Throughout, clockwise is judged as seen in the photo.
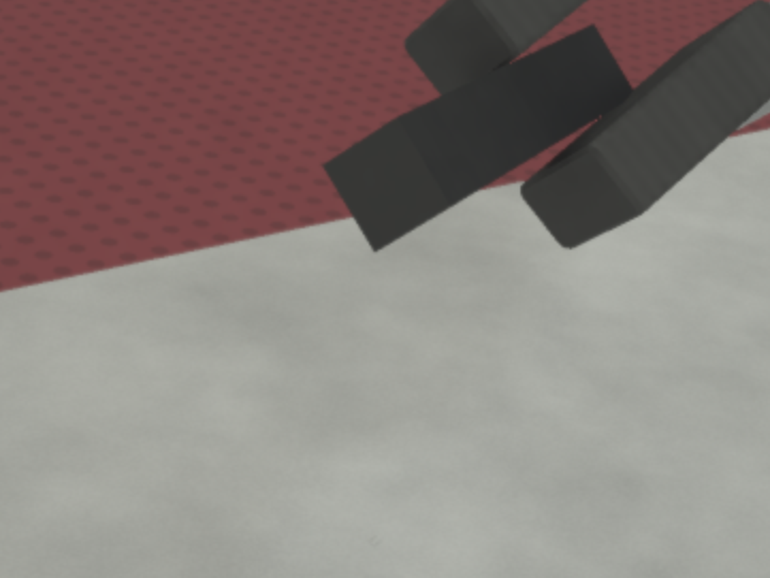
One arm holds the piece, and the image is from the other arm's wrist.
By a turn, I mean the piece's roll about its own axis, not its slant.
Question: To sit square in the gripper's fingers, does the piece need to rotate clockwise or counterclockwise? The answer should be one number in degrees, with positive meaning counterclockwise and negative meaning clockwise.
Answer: +5.0
